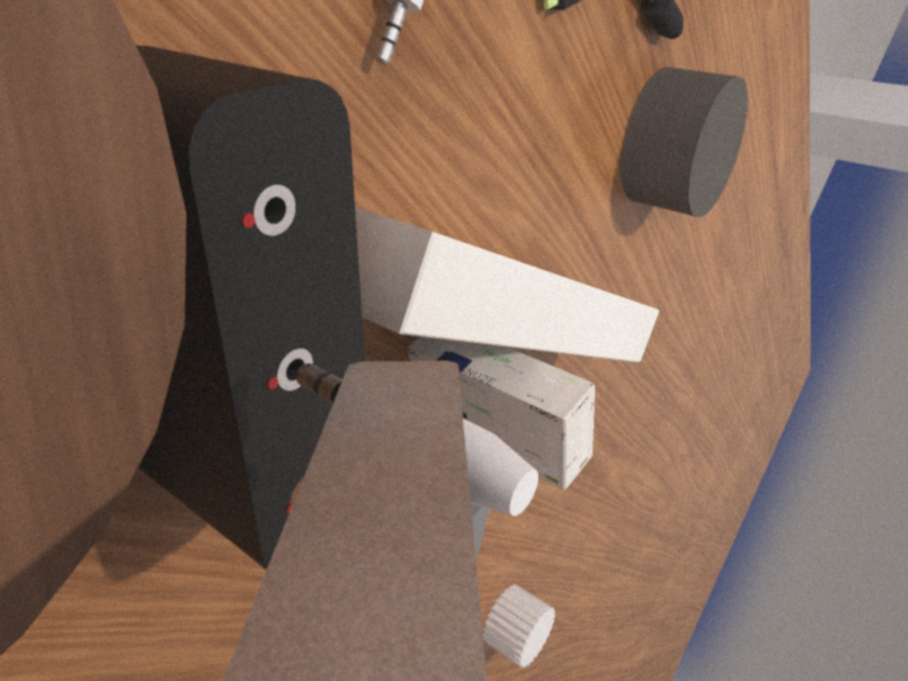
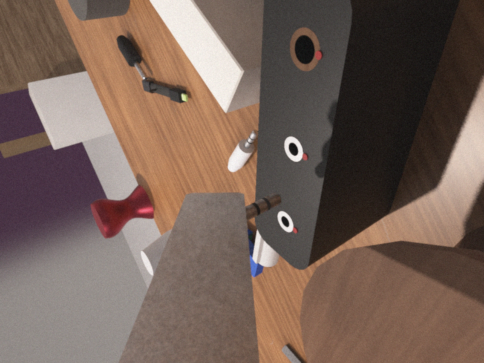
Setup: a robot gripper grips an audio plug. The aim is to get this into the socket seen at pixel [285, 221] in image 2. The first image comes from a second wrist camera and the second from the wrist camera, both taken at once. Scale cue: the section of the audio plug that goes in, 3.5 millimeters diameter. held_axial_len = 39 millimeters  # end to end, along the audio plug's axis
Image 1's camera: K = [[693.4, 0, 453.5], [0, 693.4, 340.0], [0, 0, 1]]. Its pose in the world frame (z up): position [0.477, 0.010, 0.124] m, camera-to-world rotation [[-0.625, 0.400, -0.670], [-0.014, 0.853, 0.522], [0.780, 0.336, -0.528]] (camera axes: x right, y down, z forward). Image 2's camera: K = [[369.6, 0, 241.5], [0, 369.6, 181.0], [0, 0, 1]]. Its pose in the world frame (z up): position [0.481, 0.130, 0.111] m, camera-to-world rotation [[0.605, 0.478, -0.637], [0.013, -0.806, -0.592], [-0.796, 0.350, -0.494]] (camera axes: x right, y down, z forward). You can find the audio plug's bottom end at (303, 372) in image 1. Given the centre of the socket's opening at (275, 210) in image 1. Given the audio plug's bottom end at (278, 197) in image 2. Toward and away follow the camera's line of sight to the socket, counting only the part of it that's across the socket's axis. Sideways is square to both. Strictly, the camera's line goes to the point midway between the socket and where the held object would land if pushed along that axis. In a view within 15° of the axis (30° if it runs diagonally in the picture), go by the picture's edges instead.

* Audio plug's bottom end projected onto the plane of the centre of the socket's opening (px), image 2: (307, 183)
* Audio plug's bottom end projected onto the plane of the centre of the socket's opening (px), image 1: (254, 346)
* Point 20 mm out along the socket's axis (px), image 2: (236, 248)
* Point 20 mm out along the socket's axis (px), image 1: (374, 246)

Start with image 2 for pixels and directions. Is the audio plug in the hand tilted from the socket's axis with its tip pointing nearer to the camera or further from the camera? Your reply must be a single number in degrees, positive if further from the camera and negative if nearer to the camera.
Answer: 0
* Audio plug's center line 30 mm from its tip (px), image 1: (466, 461)
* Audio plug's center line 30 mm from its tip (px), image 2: (181, 246)
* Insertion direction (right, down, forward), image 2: [0.80, -0.35, 0.49]

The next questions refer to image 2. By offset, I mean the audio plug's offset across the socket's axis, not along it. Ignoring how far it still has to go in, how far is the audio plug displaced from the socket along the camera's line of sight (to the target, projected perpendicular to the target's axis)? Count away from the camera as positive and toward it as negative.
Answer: -19.9 mm

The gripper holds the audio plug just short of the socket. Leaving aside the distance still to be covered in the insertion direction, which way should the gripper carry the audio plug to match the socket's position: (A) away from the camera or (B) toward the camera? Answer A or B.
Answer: A

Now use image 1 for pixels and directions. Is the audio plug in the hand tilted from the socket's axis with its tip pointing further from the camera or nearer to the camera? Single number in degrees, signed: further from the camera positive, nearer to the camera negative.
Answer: 0
